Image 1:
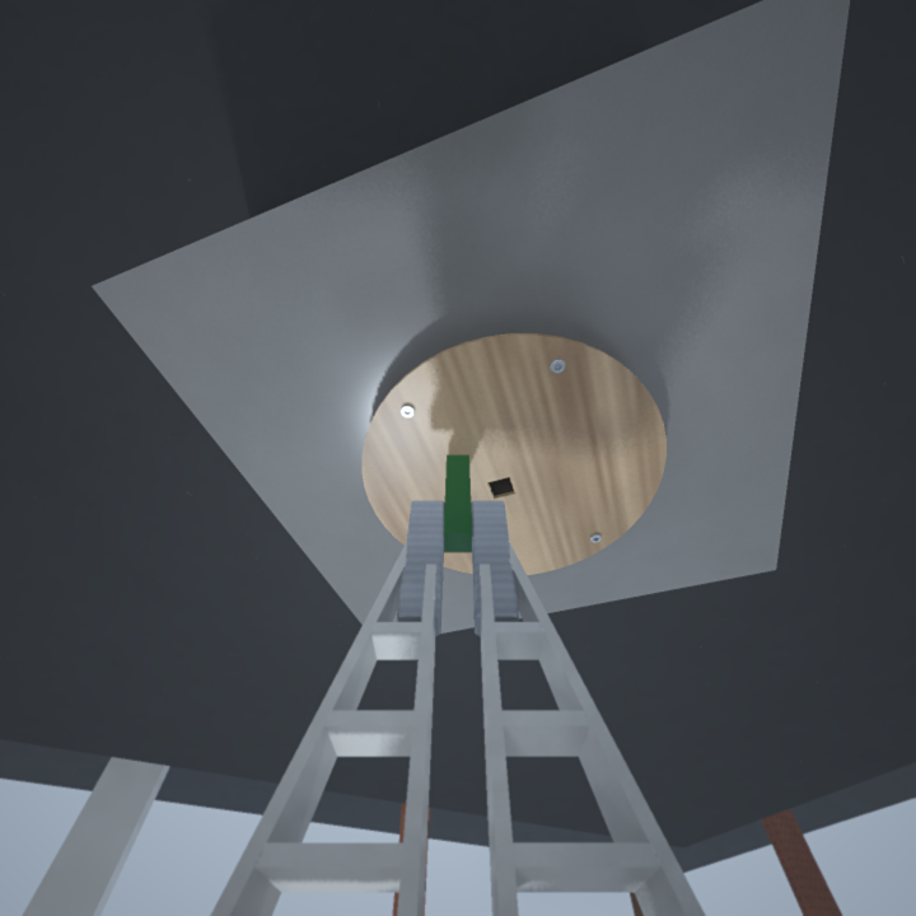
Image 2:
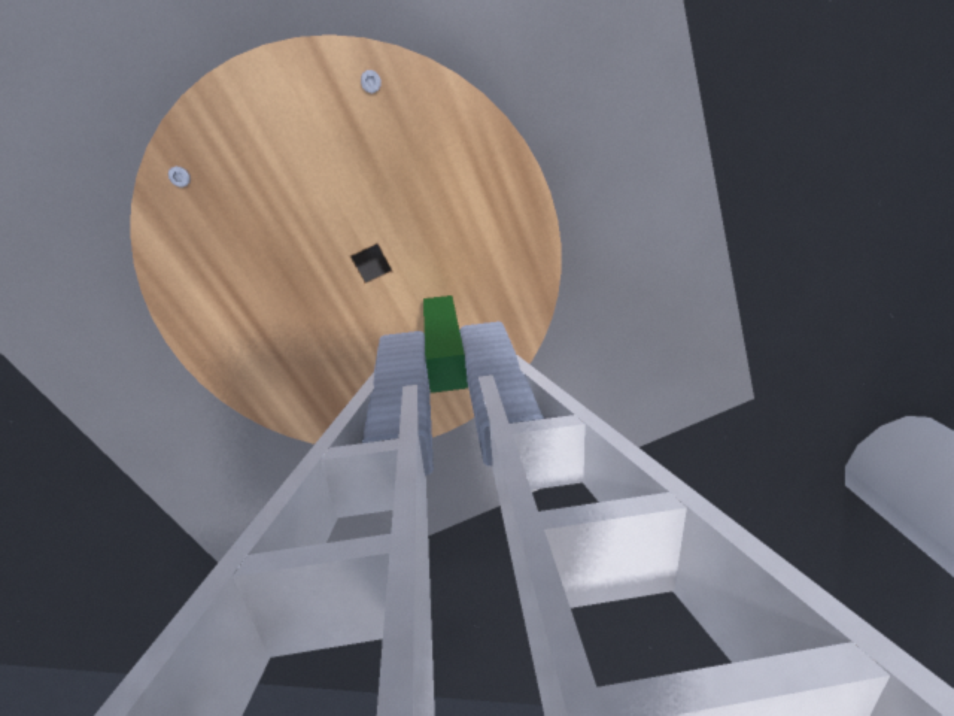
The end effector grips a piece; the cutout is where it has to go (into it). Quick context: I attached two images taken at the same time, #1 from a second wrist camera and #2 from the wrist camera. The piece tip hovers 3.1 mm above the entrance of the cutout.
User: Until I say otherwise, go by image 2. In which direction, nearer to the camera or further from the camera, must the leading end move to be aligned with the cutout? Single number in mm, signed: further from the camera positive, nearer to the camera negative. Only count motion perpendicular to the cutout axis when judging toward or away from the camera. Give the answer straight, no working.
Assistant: -10

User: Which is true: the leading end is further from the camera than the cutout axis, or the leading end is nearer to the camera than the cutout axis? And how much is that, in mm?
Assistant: Further, 10 mm

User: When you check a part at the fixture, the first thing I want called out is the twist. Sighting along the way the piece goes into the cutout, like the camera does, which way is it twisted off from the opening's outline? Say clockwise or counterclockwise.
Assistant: clockwise

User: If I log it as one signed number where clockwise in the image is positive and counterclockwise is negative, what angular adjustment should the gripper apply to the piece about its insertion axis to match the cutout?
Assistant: -19°

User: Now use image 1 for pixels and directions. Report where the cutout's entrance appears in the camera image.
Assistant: (501, 488)

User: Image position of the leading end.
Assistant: (458, 464)

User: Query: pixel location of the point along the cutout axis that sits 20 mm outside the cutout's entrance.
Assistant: (506, 530)

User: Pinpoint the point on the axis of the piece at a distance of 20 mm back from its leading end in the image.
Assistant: (458, 506)

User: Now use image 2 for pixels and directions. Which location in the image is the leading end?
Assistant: (439, 310)

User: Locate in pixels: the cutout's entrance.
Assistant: (371, 264)

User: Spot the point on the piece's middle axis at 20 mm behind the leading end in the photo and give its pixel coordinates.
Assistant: (443, 343)

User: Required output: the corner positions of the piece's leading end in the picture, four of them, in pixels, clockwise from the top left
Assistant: (423, 298), (452, 295), (455, 322), (426, 325)

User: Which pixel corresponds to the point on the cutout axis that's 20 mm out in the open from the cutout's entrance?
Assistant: (363, 289)

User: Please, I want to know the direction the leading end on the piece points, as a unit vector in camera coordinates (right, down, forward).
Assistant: [-0.12, -0.44, 0.89]

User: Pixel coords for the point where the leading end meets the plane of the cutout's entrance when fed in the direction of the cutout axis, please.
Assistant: (438, 306)

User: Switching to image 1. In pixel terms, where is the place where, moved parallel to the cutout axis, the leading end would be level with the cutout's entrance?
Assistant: (458, 458)
